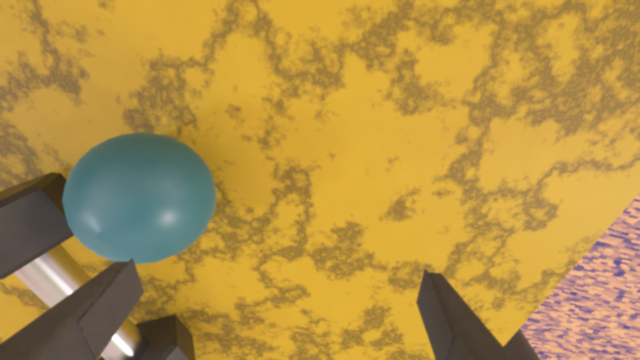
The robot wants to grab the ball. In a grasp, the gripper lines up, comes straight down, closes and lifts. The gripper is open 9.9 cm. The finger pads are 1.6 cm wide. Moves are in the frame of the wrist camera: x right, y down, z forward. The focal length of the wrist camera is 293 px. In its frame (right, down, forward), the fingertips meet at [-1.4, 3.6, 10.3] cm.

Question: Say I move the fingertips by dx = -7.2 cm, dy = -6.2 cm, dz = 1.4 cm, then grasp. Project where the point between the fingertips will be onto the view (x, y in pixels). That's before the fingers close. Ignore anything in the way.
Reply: [105, 115]

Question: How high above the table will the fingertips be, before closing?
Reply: 4.7 cm

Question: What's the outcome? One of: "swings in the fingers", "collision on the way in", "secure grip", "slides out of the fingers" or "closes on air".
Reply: closes on air

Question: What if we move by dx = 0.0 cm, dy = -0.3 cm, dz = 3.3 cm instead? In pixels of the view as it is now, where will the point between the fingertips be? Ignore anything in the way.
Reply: [289, 251]

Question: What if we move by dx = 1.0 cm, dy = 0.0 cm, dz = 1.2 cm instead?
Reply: [309, 270]

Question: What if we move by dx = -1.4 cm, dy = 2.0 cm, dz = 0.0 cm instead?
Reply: [240, 337]

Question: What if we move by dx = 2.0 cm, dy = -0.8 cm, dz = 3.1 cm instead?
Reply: [332, 240]

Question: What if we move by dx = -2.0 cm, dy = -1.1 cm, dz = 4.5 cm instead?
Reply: [252, 229]

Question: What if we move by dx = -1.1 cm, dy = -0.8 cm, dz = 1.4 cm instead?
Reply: [258, 248]

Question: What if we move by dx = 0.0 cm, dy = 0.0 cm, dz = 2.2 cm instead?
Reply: [286, 263]

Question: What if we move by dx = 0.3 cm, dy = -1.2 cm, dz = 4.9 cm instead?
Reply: [298, 225]
